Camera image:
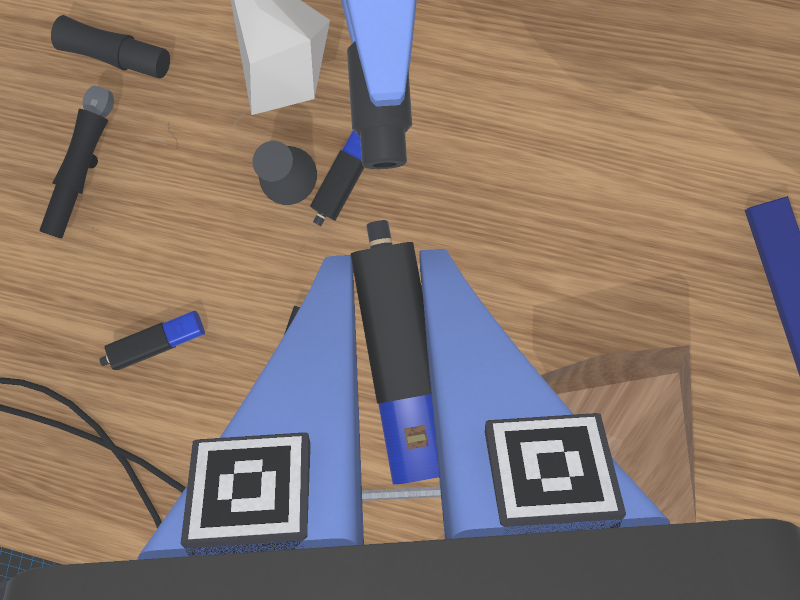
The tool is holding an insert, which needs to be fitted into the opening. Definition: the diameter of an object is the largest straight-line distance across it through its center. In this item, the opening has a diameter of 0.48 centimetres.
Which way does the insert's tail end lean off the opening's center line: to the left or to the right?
Right

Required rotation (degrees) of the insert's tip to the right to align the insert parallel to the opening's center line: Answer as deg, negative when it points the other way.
6

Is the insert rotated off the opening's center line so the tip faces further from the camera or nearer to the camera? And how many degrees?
3° further

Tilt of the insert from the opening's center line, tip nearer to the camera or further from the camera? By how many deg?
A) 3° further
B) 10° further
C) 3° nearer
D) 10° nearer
A

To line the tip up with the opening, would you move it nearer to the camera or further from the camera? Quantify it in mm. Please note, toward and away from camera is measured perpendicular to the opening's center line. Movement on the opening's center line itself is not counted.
0.2 mm nearer

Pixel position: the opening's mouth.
(384, 165)

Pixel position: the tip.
(377, 222)

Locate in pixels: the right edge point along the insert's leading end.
(388, 220)

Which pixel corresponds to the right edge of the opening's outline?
(396, 164)

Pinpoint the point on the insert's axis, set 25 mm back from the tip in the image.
(399, 348)

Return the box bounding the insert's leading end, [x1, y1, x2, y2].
[366, 220, 388, 225]

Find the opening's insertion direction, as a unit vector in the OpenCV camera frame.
[-0.07, -1.00, 0.02]

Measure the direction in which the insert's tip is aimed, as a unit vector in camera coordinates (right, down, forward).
[-0.18, -0.98, 0.08]

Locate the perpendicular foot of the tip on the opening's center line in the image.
(388, 222)

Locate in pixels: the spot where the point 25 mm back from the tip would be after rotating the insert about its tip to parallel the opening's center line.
(385, 349)

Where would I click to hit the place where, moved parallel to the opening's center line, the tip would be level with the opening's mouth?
(373, 165)
